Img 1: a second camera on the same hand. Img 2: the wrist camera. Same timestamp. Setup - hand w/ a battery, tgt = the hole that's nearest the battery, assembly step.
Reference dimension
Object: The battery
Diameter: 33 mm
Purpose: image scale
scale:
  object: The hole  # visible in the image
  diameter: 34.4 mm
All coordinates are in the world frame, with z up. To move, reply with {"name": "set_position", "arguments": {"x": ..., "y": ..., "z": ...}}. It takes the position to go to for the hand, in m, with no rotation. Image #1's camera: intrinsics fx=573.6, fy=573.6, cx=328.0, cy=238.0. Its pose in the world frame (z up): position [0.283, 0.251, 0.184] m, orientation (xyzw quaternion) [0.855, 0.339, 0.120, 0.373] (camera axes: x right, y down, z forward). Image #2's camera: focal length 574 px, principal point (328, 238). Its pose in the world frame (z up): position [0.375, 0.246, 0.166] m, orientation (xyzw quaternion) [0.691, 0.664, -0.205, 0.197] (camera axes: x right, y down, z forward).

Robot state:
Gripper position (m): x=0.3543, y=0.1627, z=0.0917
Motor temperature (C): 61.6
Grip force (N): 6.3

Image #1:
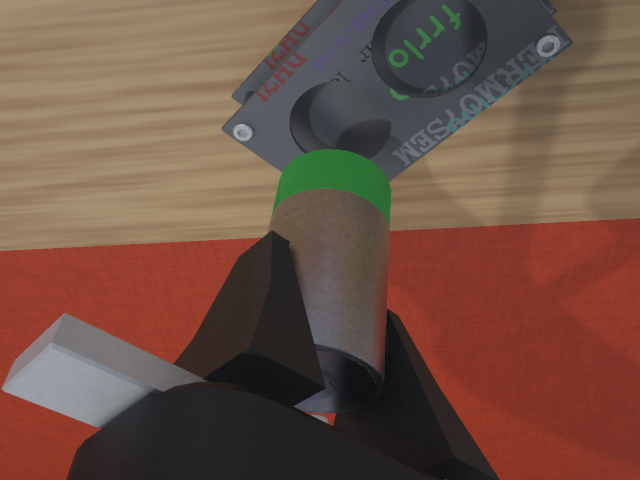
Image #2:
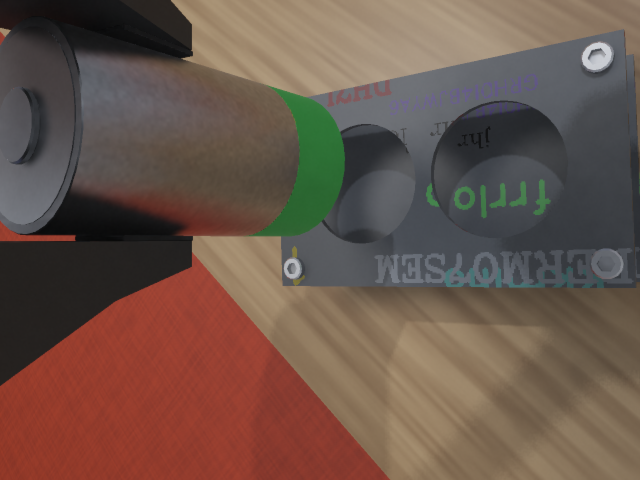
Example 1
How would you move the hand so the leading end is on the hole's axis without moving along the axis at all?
{"name": "set_position", "arguments": {"x": 0.3555, "y": 0.1620, "z": 0.0917}}
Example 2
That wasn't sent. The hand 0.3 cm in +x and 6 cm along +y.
{"name": "set_position", "arguments": {"x": 0.3573, "y": 0.2227, "z": 0.0917}}
